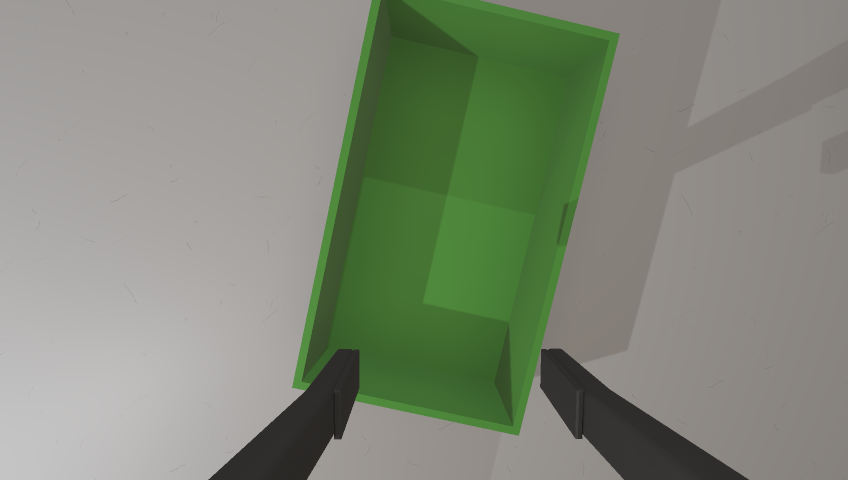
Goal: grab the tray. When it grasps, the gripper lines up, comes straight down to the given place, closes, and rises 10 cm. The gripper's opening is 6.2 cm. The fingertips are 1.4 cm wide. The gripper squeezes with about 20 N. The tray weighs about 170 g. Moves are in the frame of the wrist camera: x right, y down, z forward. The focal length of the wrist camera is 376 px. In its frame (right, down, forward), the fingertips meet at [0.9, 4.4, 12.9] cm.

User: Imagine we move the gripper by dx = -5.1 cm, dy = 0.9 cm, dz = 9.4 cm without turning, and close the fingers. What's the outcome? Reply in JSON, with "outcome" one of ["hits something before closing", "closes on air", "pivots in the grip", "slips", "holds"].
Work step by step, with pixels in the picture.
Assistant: Open fingertips: [300, 329] and [404, 329]
Their height above the table: 1.4 cm
Way in: clear.
The fingers overlap it by 3.8 cm from their tips.
Width at the pads: 0.5 cm
Once gripped, the pads press on it head-on.
Weight: about 170 g
Center of mass: [446, 215], 10.0 cm horizontally from the middle of where it's gripped
The pads can hold that.
Answer: {"outcome": "holds"}
